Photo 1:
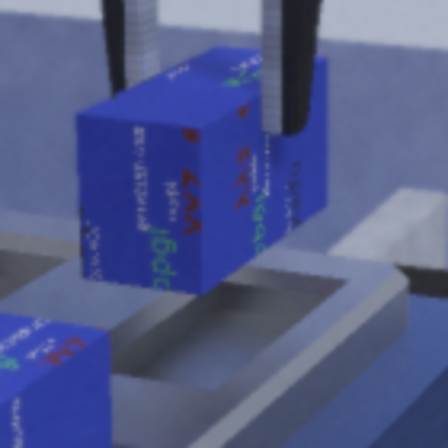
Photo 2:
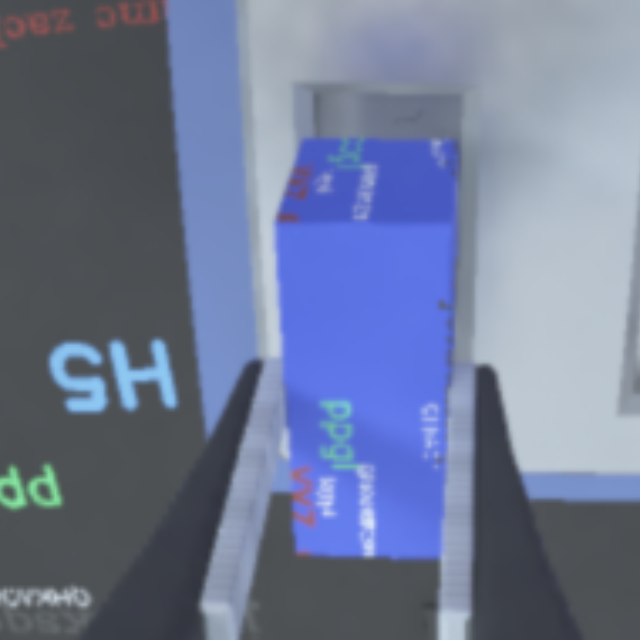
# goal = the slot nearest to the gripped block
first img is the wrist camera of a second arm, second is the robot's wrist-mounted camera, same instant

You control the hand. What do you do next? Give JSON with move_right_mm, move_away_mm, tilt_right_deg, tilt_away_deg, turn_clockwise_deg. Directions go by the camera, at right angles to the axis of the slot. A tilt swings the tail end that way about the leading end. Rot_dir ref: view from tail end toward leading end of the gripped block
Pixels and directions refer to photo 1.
{"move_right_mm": 0.1, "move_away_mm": -0.1, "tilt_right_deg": 0, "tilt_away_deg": 0, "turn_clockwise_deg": 0}
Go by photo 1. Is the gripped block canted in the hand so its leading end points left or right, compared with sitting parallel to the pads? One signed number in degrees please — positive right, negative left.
0
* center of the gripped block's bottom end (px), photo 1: (211, 241)
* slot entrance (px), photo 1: (213, 320)
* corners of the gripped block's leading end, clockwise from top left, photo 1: (81, 279), (218, 193), (327, 207), (202, 296)
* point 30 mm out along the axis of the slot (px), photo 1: (210, 89)
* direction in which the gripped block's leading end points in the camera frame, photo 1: [-0.01, 0.94, 0.33]
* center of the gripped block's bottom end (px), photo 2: (381, 301)
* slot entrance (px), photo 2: (387, 257)
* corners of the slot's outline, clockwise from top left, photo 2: (310, 99), (462, 101), (456, 398), (323, 395)
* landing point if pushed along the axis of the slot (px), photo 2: (388, 257)
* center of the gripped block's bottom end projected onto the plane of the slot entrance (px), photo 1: (212, 319)
